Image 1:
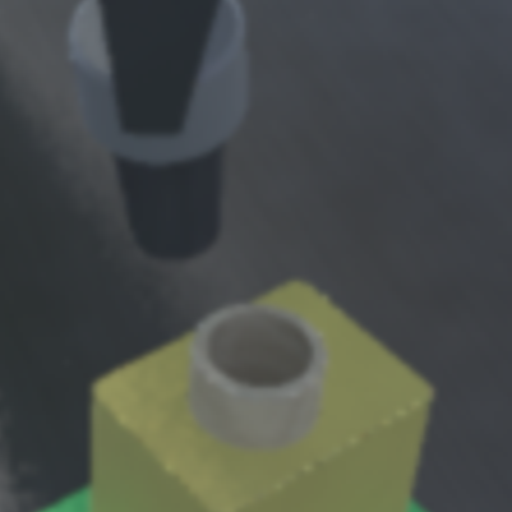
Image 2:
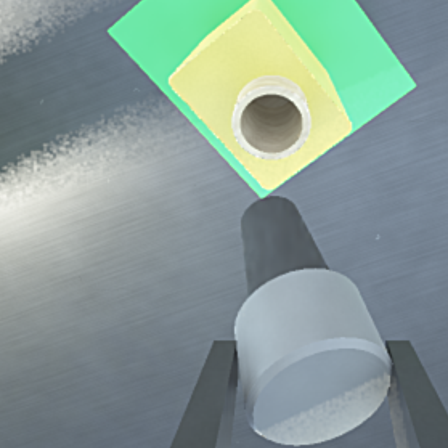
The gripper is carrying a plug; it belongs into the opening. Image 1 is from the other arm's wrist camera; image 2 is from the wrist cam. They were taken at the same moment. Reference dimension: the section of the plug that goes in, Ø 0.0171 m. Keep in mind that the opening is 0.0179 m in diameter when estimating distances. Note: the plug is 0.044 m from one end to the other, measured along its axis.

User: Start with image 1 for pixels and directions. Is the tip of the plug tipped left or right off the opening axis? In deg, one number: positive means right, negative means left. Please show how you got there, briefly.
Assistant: Tip at [175, 225]
20 mm back along its center line: [167, 141]
If it were straight, that would be at [182, 123]
The difference has a component of 12.7 px left
At about 6.74 px/mm, that's 12.7 / 6.74 = 1.9 mm
Its back end leans asin(1.9 / 20) = 5° that way, so its tip points right
Answer: 5

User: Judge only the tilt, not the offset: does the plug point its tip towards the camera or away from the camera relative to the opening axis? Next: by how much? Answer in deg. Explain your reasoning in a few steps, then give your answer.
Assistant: If it were straight, the plug would be seen about 50° from end-on
It's seen about 38° from end-on
Its back end leans 50 - 38 = 12° towards the camera, so its tip points away from the camera
Answer: 12° away

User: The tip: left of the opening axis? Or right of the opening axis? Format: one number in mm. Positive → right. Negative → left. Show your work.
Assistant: Tip at [175, 225], opening at [259, 348]
Gap along the axis ≈ 26.0 mm
Pushed straight in, it lands at [167, 343]
Its miss has a component of 91.8 px left
Scale that way ≈ 6.04 px/mm
Offset = 91.8 / 6.04 = 15.2 mm
Answer: -15.2

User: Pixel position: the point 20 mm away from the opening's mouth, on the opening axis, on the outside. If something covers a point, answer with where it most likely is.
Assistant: [269, 258]

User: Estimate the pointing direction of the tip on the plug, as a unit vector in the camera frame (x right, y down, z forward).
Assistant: [0.12, 0.65, 0.75]

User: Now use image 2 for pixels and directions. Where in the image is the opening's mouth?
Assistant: [271, 124]

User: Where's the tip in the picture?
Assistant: [270, 220]

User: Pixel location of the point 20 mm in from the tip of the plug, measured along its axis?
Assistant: [288, 282]

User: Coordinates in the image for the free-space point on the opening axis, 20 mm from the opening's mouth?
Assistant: [270, 152]

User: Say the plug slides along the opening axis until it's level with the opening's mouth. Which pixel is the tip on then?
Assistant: [271, 172]

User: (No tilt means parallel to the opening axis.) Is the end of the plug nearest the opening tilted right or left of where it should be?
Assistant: left

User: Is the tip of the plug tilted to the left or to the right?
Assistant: The tip is tilted to the left.
